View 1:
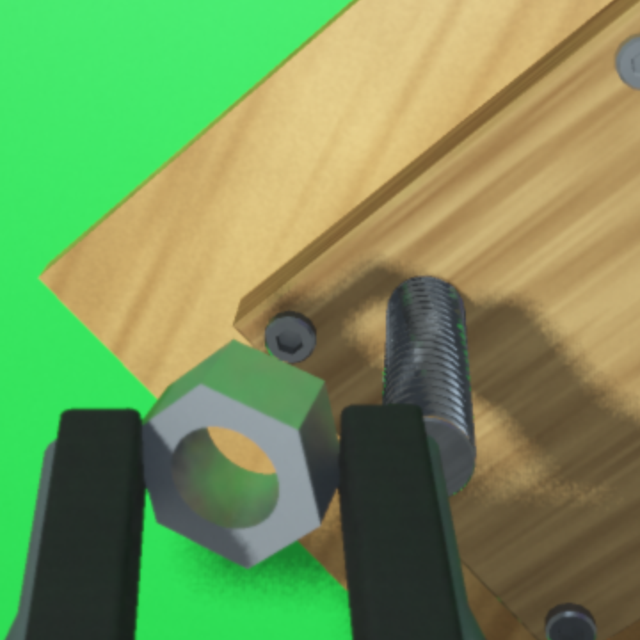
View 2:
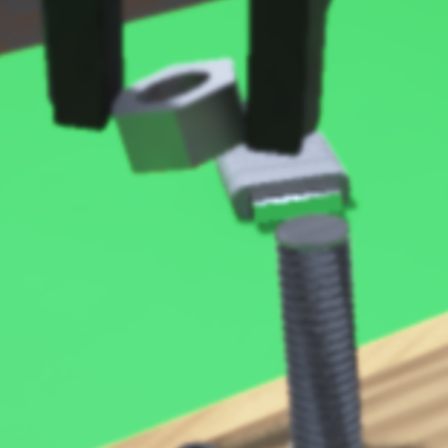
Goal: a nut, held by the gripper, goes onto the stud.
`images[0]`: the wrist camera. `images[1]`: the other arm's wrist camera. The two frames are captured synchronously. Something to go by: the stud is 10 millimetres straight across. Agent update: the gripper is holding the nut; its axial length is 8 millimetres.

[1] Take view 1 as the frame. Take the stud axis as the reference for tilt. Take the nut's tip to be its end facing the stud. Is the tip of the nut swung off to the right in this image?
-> Yes.

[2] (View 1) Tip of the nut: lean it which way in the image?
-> Left

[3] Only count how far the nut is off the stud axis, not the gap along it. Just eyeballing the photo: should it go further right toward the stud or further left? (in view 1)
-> It should go further right.

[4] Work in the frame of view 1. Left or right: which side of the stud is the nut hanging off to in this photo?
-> left

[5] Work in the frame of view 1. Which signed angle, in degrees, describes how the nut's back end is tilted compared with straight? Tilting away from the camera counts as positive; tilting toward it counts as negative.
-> +2°

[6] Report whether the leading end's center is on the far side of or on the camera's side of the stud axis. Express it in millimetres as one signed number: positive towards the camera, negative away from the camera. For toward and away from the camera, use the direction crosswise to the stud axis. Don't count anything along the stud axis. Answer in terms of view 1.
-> 6.6

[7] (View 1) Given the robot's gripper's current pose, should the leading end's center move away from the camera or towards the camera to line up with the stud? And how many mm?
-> Away, 6.6 mm
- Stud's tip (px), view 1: [427, 460]
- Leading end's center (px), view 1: [256, 425]
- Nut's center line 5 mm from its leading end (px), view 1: [238, 455]
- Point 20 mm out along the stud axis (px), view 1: [428, 597]
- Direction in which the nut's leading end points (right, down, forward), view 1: [0.33, -0.27, 0.90]
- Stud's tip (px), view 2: [312, 228]
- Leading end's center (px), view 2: [192, 146]
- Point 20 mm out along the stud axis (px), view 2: [302, 78]
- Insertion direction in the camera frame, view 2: [0.09, 0.91, 0.41]
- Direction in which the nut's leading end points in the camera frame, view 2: [0.29, 0.88, 0.37]
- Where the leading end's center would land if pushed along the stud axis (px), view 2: [198, 203]
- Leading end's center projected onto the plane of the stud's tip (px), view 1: [266, 381]

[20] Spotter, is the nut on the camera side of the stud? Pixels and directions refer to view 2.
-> No

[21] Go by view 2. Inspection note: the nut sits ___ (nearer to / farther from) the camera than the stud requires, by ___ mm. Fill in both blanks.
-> Farther from, 11.0 mm

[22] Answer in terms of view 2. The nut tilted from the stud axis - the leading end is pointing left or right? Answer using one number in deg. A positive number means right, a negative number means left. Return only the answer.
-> 12

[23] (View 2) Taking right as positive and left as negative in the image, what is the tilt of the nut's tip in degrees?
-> 12°

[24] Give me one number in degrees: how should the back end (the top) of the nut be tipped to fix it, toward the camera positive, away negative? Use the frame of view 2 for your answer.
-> +2°

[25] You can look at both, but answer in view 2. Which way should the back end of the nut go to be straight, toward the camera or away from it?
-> Toward the camera, by 2°.
